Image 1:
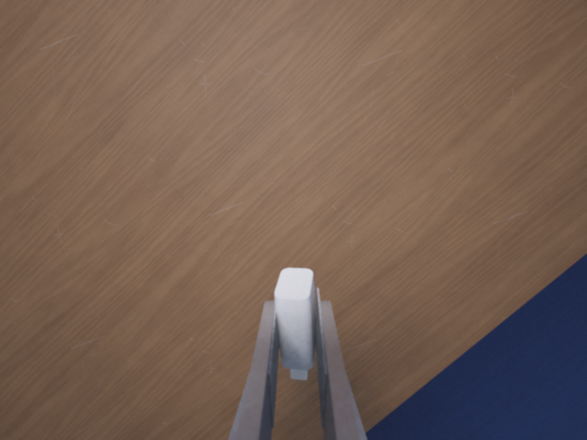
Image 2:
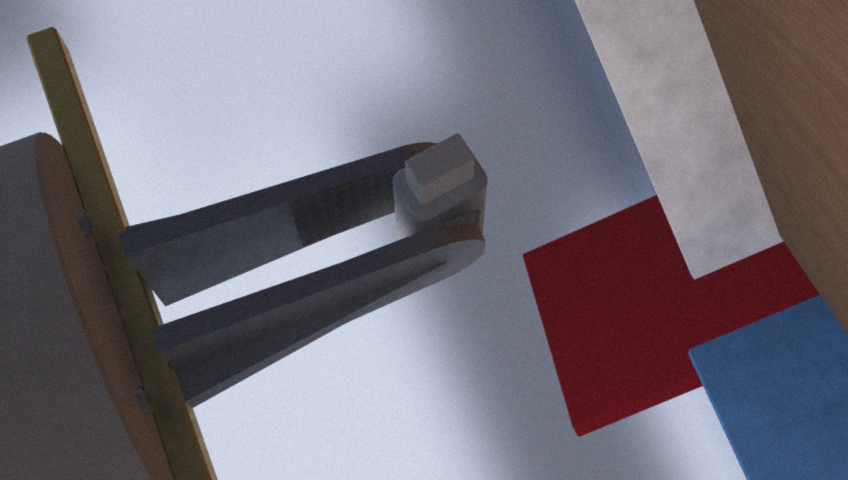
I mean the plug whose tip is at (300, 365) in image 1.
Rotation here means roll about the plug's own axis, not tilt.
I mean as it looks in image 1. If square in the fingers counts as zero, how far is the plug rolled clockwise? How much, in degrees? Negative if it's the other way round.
+8.1

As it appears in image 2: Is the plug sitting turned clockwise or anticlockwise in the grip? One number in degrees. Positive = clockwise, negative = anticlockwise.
-8.1

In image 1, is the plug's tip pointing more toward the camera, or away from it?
Away

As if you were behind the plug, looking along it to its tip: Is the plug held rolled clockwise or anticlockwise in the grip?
Clockwise

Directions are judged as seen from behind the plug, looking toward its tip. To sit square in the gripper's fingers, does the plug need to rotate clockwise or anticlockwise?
Anticlockwise
